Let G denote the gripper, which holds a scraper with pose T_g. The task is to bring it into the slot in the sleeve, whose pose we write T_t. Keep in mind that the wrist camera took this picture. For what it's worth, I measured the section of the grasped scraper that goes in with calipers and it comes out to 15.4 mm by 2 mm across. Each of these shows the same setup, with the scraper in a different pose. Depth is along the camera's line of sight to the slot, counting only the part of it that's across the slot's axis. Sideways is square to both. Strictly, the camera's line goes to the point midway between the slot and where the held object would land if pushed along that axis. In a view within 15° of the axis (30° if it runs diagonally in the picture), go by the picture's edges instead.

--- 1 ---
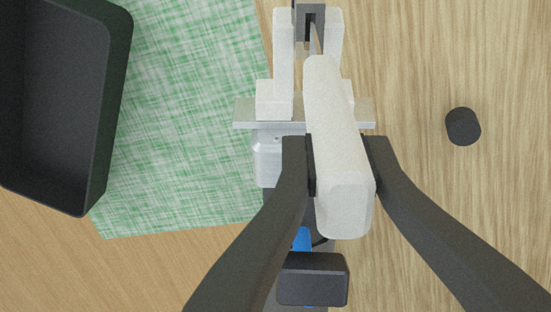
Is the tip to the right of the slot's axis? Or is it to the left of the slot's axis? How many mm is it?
0.0 mm
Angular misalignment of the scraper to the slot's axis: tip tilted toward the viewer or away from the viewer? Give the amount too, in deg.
0 degrees
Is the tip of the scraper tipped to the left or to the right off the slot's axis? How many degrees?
0 degrees
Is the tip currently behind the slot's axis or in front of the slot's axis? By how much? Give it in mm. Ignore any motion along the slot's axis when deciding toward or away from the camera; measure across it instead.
0.0 mm
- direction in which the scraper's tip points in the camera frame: [0.00, -0.51, 0.86]

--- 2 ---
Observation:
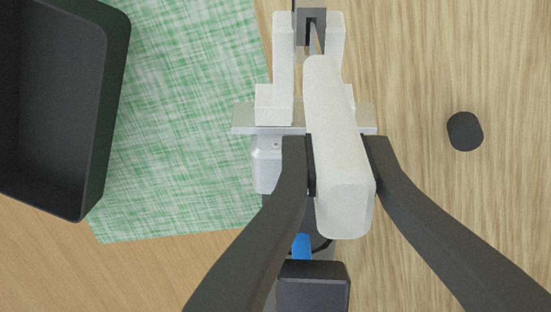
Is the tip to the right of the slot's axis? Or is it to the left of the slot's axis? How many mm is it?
0.1 mm right
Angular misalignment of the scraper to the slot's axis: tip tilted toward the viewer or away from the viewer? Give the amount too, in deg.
0 degrees
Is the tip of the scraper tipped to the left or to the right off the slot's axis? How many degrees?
0 degrees
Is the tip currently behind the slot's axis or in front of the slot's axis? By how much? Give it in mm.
0.5 mm in front
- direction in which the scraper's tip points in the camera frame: [0.00, -0.51, 0.86]

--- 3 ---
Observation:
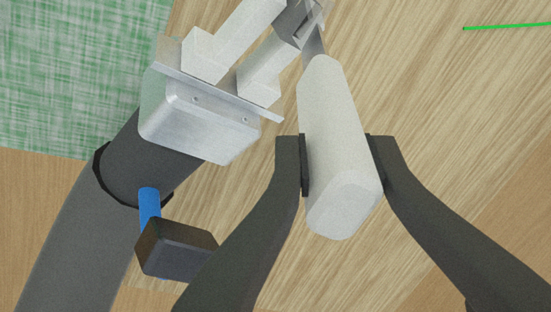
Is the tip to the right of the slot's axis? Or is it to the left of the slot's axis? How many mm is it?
3.1 mm left
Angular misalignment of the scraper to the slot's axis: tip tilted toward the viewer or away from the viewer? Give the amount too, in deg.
18 degrees away
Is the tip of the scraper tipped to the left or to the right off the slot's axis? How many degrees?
7 degrees right
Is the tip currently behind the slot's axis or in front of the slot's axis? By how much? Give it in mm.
4.4 mm behind
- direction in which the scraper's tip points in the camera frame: [0.00, -0.51, 0.86]
